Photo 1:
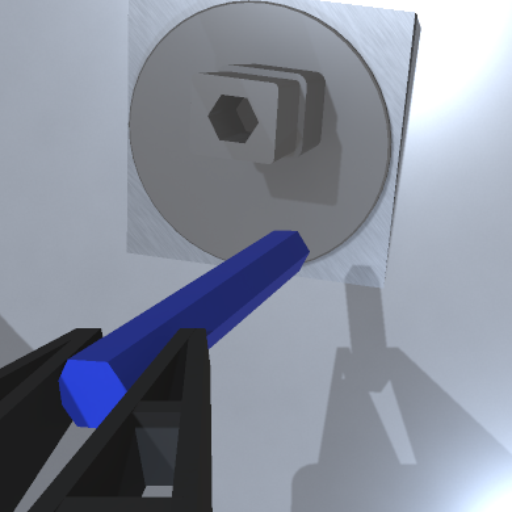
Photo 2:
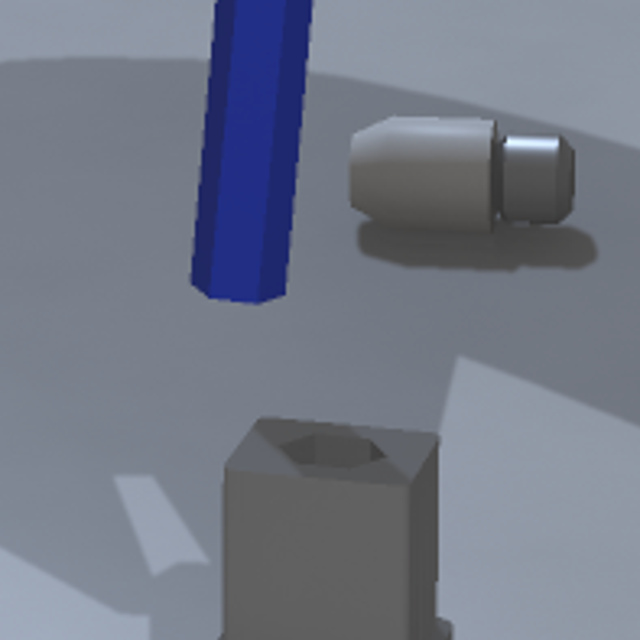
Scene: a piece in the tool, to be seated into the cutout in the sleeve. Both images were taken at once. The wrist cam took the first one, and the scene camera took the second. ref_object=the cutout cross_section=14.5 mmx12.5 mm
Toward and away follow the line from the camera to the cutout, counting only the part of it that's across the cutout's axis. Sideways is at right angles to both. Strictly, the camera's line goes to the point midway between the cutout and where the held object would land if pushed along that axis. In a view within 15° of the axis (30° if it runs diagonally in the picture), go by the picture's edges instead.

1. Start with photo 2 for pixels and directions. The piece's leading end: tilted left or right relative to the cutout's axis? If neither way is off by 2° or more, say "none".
left
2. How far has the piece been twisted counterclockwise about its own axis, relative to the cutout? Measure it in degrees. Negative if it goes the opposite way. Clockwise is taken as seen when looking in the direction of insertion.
7
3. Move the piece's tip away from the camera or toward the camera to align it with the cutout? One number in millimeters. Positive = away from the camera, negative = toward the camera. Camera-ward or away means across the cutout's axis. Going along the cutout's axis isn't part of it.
-35.9
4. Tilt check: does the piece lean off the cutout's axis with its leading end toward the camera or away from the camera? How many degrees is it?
away, 1°
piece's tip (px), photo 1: x=287, y=250
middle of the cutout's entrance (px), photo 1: x=233, y=119
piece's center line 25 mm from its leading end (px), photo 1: x=252, y=276
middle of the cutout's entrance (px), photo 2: x=332, y=450
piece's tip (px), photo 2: x=237, y=289
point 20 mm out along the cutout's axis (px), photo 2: x=333, y=301
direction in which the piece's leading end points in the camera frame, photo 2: [-0.07, 0.98, 0.19]
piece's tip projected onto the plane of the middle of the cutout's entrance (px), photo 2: x=237, y=364
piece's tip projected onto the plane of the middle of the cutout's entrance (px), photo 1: x=296, y=241
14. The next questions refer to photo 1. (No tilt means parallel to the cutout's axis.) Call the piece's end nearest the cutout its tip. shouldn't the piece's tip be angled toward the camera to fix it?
no
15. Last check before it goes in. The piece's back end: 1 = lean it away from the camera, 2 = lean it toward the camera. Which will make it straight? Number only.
2
